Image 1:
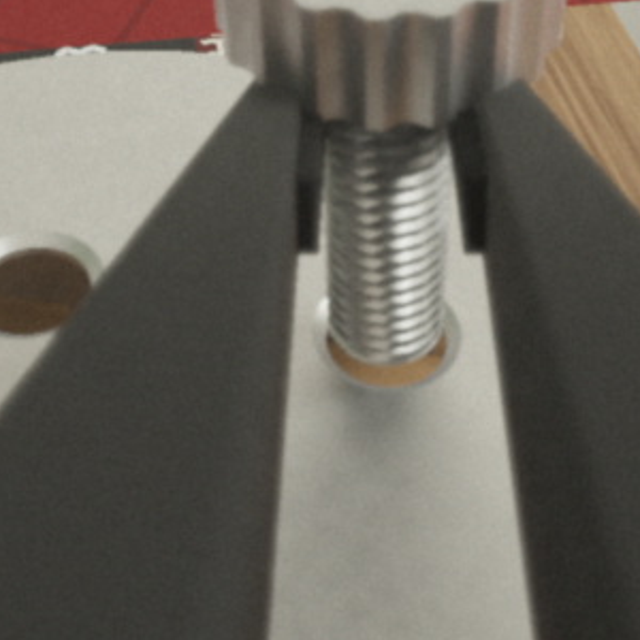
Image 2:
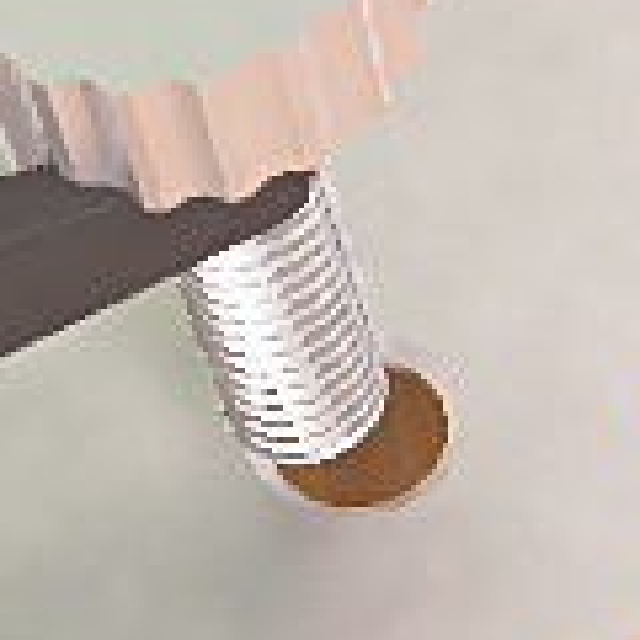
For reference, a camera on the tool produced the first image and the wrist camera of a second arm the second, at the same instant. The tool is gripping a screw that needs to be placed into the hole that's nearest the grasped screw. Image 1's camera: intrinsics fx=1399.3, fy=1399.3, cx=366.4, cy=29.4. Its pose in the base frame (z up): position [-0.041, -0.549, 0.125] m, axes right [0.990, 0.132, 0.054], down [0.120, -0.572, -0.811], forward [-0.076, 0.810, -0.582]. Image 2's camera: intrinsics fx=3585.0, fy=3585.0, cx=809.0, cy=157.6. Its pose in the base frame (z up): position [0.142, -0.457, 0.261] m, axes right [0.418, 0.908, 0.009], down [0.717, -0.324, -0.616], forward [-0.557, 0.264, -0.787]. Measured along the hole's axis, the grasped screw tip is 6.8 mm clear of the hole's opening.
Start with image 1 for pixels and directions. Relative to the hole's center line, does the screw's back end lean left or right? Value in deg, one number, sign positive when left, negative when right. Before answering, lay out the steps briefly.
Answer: Leading end at (385, 321)
50 mm back along its center line: (389, 32)
If it were straight, that would be at (412, 19)
The difference has a component of 21.9 px left
At about 8.83 px/mm, that's 21.9 / 8.83 = 2.5 mm
Its back end leans asin(2.5 / 50) = 3° that way, so its leading end points right
Answer: 3

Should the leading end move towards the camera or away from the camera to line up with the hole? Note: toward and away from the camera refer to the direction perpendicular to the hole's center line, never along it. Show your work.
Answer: Image 1: leading end at (385, 321), hole at (386, 331)
Image 2: leading end at (305, 397), hole at (356, 422)
Let g be the gap along the axis, d the offset away from image 1's camera, and s the offset to the right in image 1
s ≈ -0.3 mm
In image 1 it looks 1.3 mm out along the axis: 0.67 g + 0.74 d = 1.3
In image 2 it looks -4.3 mm across the axis (right is positive): 0.96 d + 0.27 s = -4.3
Solving: g = 6.8 mm, d = -4.4 mm
Answer: Away

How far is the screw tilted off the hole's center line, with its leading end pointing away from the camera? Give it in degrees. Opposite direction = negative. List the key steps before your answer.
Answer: If it were straight, the screw would be seen about 43° from end-on
It's seen about 40° from end-on
Its back end leans 43 - 40 = 3° towards the camera, so its leading end points away from the camera
Answer: 3
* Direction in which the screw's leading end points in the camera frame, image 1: [0.00, 0.78, 0.62]
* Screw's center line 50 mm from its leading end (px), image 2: (201, 47)
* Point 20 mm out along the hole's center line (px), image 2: (336, 299)
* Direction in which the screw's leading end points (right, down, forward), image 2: [0.06, 0.63, 0.77]
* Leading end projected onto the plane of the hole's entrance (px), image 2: (312, 438)
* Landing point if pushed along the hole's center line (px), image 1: (382, 355)

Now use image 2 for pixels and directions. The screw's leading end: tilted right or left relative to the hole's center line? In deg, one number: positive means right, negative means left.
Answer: 4

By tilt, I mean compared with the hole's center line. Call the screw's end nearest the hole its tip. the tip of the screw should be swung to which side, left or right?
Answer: left
